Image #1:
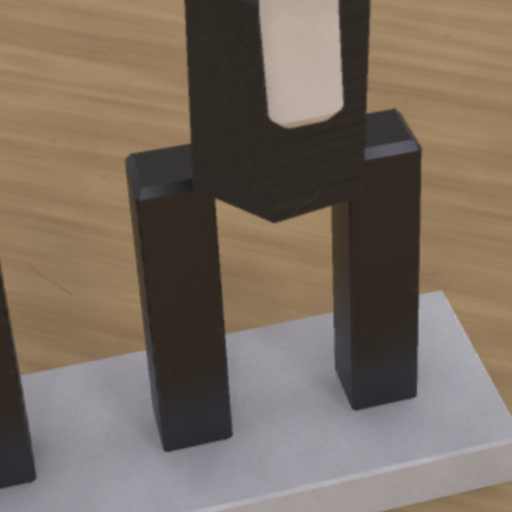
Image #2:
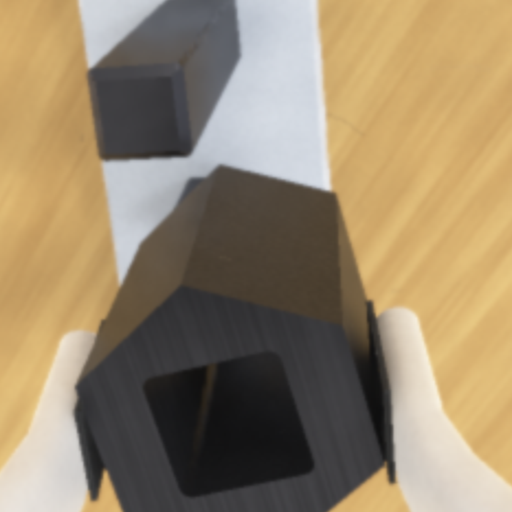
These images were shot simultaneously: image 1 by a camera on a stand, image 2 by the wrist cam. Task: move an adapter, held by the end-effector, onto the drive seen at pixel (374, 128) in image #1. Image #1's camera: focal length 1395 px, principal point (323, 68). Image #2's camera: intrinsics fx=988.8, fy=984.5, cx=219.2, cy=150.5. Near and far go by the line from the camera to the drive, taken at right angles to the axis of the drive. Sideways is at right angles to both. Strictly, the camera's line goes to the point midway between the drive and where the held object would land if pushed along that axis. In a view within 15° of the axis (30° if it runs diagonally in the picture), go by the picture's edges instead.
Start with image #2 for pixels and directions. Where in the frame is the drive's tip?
(137, 116)
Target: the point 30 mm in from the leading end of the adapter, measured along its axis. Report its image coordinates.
(234, 393)
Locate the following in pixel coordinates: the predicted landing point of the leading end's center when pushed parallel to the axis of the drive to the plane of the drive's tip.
(258, 250)
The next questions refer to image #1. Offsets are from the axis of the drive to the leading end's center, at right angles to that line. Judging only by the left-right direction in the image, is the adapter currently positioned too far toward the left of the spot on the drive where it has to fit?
Yes
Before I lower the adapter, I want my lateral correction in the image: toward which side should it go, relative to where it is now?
The right.
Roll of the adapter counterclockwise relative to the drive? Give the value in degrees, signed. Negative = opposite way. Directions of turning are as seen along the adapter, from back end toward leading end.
+12
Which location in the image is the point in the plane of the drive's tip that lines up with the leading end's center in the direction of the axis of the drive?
(282, 195)
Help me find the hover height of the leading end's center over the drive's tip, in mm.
5.9 mm
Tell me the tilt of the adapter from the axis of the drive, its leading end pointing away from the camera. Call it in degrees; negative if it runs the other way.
+2
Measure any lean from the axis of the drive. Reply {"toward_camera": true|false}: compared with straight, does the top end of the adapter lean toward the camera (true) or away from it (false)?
{"toward_camera": true}
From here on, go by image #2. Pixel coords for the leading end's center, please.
(253, 269)
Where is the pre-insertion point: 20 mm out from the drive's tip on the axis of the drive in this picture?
(98, 167)
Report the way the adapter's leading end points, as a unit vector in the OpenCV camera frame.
[0.10, -0.29, 0.95]
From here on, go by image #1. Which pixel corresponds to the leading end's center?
(281, 164)
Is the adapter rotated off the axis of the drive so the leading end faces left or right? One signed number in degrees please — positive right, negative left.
-2
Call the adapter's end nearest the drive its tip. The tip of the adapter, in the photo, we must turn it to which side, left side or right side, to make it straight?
right
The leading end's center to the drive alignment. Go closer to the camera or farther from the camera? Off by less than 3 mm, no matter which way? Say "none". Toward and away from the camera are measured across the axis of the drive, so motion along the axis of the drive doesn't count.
farther
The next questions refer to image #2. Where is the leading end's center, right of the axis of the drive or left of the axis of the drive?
right
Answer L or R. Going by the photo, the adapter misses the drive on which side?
R
